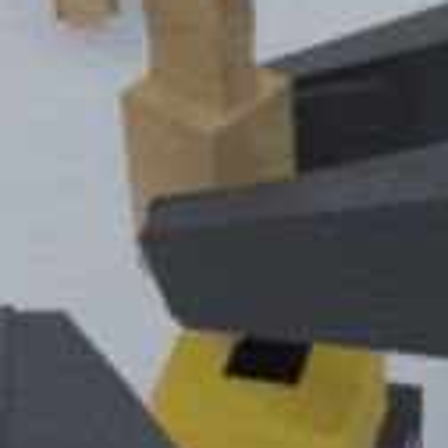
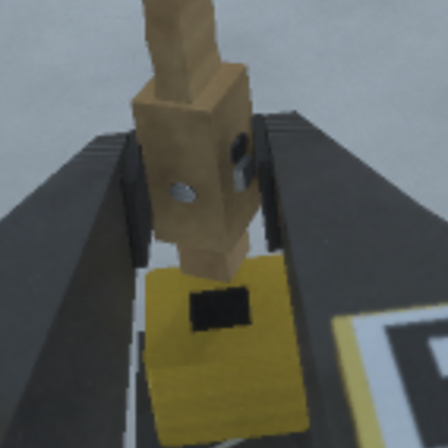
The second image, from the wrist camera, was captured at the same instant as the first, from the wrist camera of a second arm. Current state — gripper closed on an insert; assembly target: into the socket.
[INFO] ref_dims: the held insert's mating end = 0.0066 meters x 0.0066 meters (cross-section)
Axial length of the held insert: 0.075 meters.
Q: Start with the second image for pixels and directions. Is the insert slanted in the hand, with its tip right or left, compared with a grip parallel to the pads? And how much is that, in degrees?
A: 0.0°
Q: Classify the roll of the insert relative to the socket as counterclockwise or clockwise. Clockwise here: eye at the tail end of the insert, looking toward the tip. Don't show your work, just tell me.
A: clockwise
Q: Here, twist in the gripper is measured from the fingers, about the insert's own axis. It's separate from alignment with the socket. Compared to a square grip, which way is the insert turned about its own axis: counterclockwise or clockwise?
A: clockwise
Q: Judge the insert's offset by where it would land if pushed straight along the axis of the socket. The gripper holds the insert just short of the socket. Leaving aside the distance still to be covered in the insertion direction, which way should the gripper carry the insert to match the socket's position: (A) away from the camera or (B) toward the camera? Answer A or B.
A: B
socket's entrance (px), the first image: (269, 355)
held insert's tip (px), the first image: (222, 319)
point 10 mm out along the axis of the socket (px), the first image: (264, 272)
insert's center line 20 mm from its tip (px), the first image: (209, 143)
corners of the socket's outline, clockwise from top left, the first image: (242, 326), (315, 336), (297, 386), (221, 375)
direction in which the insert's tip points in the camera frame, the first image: [0.11, 0.77, 0.63]
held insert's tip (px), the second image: (216, 263)
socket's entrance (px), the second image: (219, 308)
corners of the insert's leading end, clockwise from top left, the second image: (203, 242), (250, 251), (230, 284), (181, 274)
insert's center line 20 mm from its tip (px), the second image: (196, 126)
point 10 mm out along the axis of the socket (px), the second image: (209, 242)
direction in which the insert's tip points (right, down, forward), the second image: [0.12, 0.89, 0.43]
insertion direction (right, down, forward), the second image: [0.12, 0.89, 0.43]
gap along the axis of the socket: 0.0035 m
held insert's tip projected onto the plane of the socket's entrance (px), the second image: (219, 285)
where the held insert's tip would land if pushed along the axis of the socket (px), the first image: (224, 348)
